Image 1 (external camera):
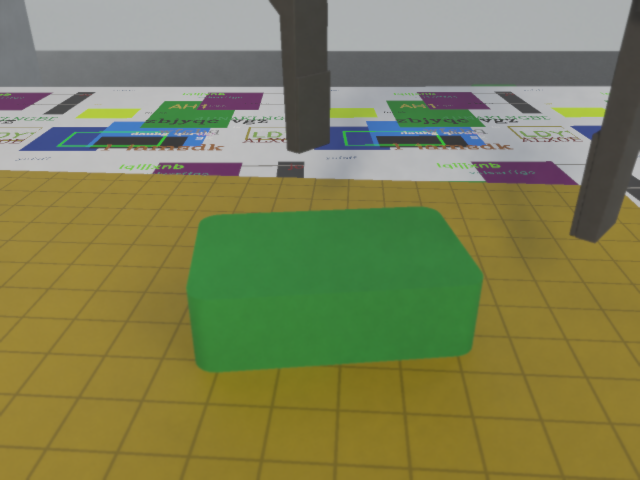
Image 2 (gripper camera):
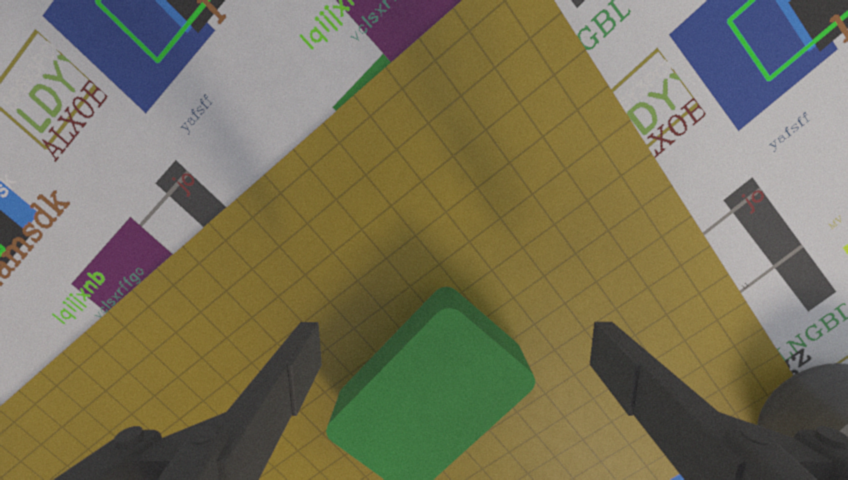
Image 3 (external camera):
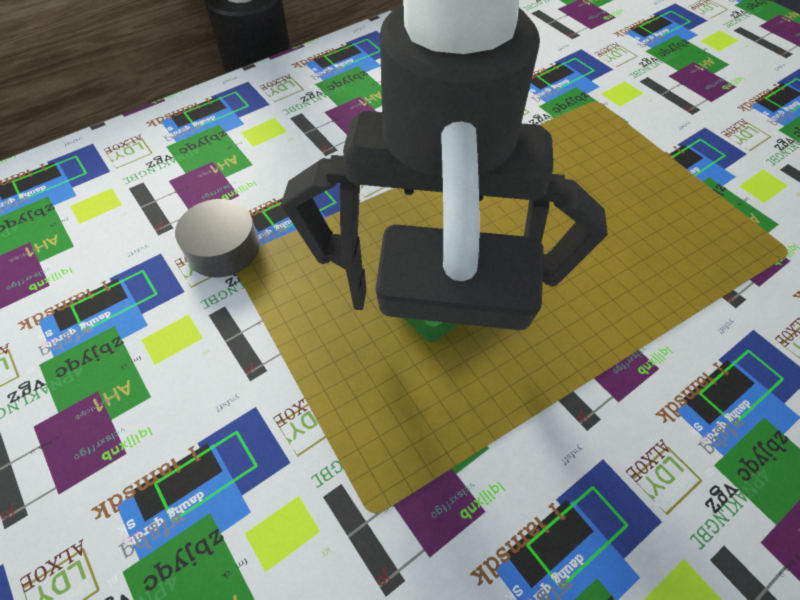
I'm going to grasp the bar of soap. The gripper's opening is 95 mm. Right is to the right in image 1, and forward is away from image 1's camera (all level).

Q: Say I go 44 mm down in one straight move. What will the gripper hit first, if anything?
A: The table
